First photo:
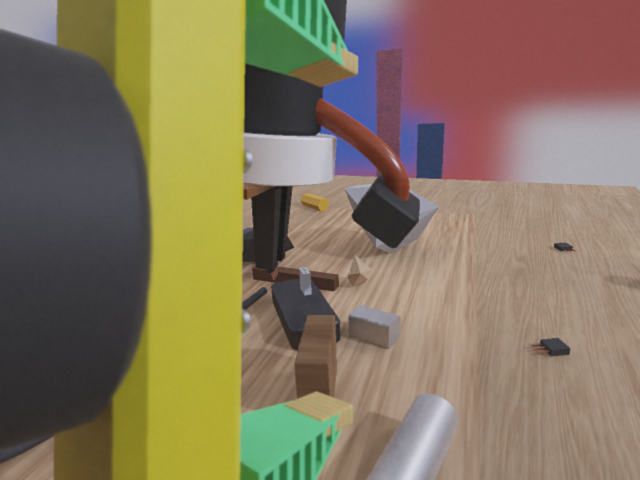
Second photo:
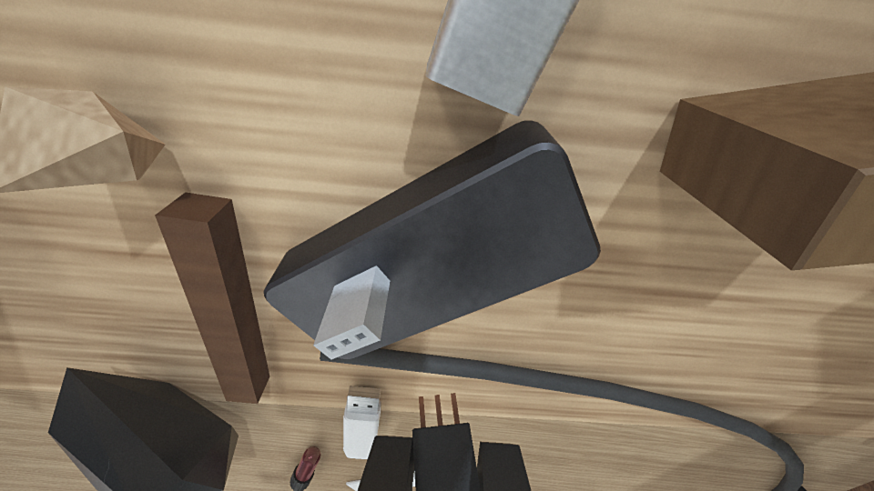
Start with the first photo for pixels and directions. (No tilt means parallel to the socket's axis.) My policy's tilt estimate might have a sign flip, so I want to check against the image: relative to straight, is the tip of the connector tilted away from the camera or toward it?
The tip is tilted away from the camera.

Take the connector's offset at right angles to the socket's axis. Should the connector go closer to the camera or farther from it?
Farther

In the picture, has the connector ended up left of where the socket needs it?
Yes

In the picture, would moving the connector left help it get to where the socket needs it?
No

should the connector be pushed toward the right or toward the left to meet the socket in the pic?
toward the right

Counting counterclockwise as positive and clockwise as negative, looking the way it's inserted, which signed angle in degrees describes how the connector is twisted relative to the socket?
-30°

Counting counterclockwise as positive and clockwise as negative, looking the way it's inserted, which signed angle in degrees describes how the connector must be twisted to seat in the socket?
30°

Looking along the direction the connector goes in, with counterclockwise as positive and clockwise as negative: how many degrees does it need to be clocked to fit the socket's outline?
30°

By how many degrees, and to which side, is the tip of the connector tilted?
12° to the right

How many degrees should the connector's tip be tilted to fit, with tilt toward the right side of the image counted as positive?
-12°
